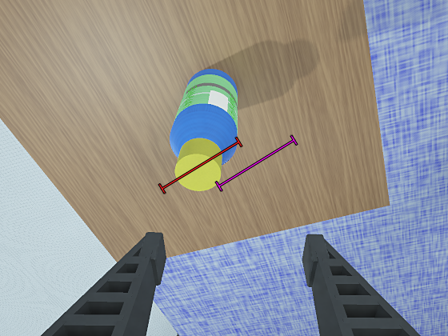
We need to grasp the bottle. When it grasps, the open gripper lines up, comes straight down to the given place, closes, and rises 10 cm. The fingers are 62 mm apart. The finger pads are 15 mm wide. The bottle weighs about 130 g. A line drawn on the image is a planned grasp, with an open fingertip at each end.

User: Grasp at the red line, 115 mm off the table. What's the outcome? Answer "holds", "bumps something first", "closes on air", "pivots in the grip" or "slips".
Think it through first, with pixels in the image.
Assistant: Open fingertips: (162, 188) and (238, 141)
Way in: clear.
The fingers overlap it by 8 mm from their tips.
Width at the pads: 27 mm
Once gripped, the pads press on it head-on.
Weight: about 130 g
Center of mass: (207, 119), 1 mm horizontally from the middle of where it's gripped
The pads can hold that.
Answer: holds
